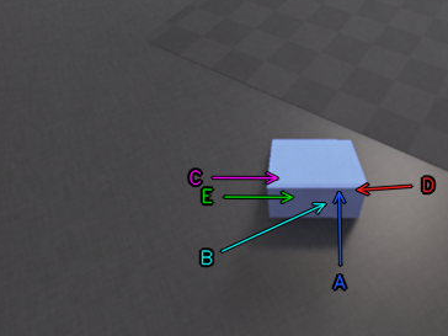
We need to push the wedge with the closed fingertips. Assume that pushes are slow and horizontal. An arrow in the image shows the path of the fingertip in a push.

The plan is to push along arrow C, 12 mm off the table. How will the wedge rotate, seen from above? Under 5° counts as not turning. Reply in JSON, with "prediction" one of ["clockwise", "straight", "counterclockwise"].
{"prediction": "straight"}
